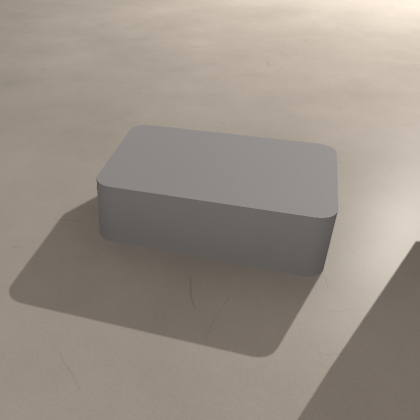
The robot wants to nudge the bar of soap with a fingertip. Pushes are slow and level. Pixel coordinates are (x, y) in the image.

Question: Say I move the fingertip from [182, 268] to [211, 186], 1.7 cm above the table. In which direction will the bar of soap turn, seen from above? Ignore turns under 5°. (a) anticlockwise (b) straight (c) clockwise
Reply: b
